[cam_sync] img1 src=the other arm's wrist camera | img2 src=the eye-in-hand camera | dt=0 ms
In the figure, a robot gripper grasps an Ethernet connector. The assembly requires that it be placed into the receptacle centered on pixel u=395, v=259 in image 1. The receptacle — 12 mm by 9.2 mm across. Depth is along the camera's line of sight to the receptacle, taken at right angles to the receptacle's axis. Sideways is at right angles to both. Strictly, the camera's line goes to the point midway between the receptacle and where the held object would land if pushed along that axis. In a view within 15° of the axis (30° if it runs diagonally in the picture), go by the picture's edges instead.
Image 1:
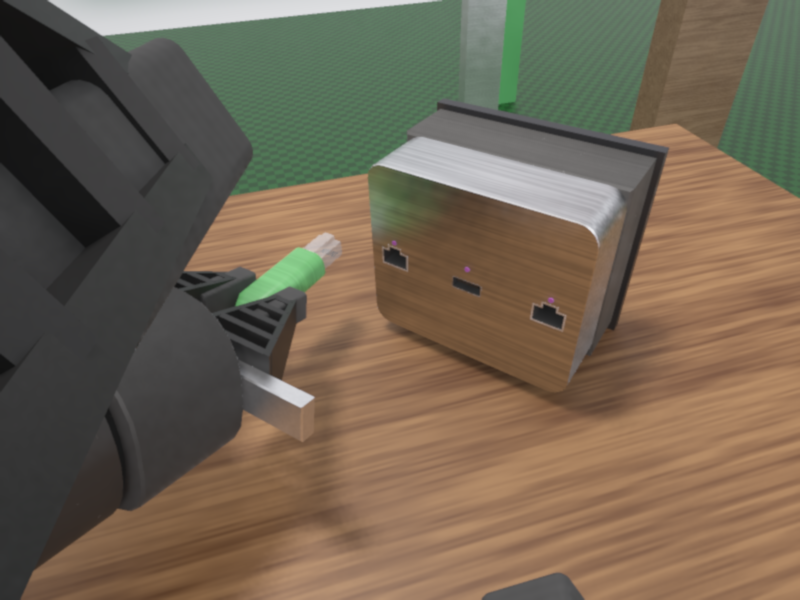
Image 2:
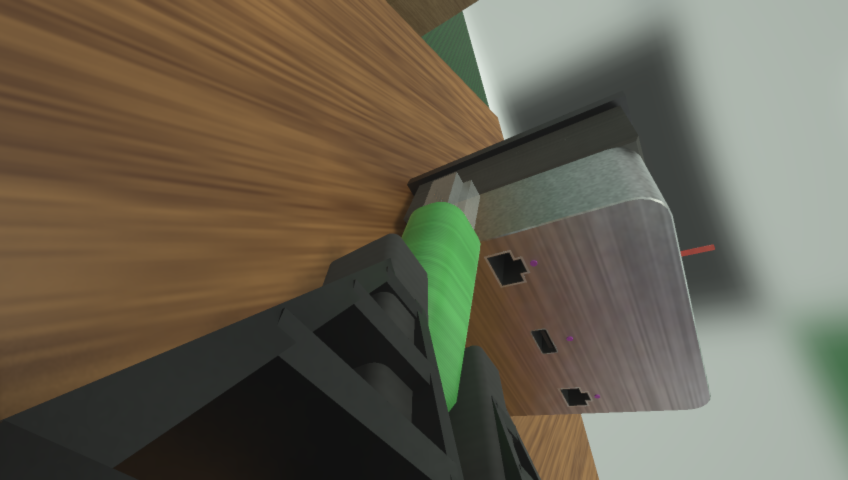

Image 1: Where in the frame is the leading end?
(331, 243)
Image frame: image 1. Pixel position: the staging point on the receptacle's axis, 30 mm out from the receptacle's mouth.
(352, 297)
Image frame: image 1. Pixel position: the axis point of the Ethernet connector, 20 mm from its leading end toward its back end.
(303, 267)
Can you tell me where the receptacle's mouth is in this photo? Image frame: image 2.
(505, 269)
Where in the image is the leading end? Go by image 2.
(455, 195)
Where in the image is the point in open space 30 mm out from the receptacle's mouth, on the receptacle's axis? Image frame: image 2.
(499, 355)
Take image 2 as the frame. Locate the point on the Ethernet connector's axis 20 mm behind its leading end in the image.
(441, 248)
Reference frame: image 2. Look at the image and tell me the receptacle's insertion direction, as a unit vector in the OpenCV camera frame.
[0.23, -0.61, 0.76]
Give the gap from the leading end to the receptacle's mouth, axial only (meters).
0.0053
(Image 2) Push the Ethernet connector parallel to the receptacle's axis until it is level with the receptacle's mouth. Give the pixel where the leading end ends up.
(459, 184)
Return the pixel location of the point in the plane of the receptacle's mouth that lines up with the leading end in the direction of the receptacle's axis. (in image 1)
(338, 238)
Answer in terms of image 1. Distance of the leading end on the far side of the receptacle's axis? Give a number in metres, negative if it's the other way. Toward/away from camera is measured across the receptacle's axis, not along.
0.0213
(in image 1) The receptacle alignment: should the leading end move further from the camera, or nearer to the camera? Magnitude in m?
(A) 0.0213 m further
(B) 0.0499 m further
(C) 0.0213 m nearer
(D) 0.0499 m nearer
C
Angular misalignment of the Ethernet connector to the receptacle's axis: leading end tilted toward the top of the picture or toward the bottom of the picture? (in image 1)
up
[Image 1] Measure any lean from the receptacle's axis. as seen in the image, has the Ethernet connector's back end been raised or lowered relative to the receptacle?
it's been lowered.
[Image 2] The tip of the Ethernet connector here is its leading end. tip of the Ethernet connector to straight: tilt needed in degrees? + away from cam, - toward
+3°
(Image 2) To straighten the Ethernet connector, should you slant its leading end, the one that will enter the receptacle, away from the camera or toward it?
away
